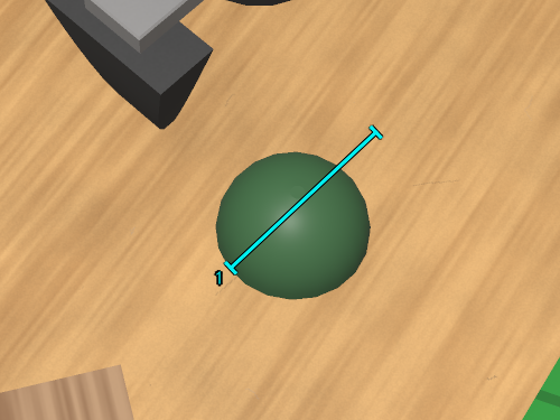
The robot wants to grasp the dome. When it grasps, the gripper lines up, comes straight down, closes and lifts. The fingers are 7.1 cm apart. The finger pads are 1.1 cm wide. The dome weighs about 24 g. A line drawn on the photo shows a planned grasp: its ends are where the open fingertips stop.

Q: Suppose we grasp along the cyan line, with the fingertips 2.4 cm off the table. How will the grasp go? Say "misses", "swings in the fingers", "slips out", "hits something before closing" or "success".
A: slips out
